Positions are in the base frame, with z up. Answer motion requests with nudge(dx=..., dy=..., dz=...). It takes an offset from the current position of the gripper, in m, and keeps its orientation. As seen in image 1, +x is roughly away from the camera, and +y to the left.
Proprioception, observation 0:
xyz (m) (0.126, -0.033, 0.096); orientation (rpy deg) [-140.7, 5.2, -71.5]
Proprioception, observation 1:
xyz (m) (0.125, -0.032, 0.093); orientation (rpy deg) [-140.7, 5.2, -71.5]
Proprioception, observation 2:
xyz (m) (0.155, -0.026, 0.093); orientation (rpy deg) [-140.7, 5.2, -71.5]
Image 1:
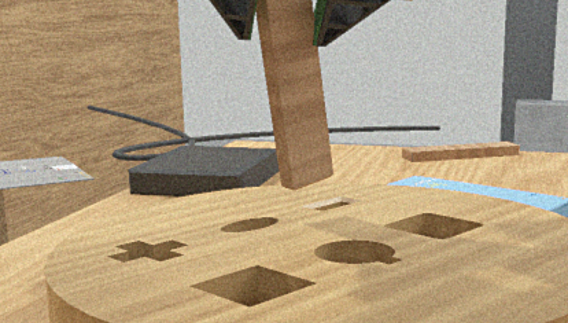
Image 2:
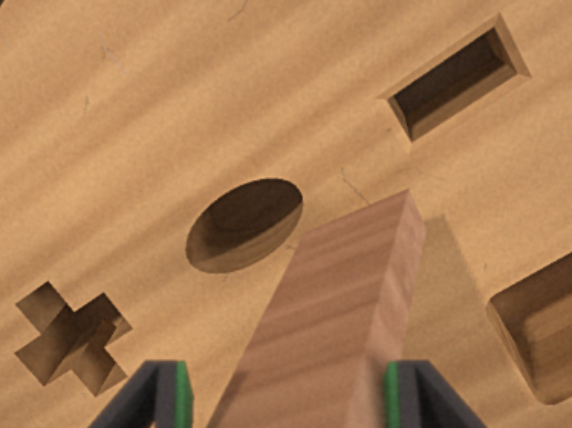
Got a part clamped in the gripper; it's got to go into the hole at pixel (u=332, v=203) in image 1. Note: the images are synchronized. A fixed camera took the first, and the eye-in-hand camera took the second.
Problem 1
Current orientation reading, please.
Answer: [-140.7, 5.2, -71.5]
